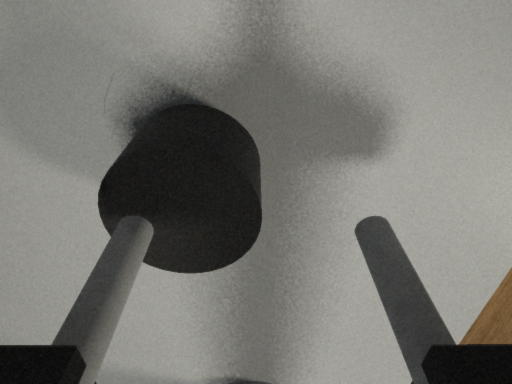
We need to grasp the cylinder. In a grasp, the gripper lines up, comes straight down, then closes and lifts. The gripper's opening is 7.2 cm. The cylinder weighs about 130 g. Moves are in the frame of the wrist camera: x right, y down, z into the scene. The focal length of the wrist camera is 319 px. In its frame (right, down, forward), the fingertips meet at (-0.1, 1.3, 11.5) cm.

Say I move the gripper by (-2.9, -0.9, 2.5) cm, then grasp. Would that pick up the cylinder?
Yes

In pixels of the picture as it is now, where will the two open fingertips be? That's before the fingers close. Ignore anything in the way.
(104, 201) and (269, 201)
